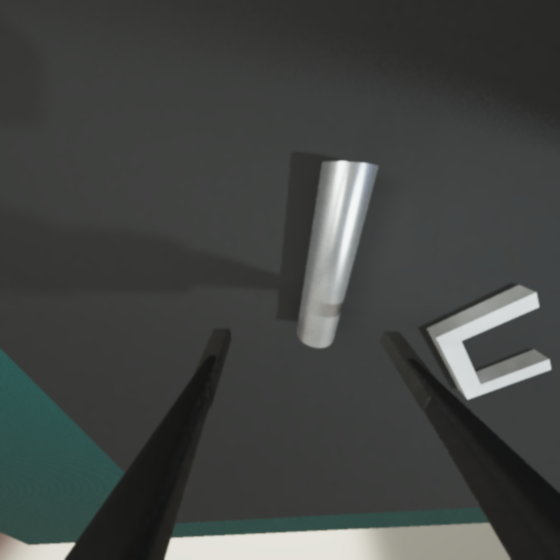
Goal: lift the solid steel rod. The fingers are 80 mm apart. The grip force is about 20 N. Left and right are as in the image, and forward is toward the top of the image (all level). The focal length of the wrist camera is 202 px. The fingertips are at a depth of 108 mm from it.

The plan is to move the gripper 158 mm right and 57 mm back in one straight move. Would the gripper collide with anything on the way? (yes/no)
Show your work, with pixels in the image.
Path of the gripper's tip: (306, 335) to (539, 401)
Height above the table: 43 mm to 43 mm
Nothing is in the way.
Answer: no
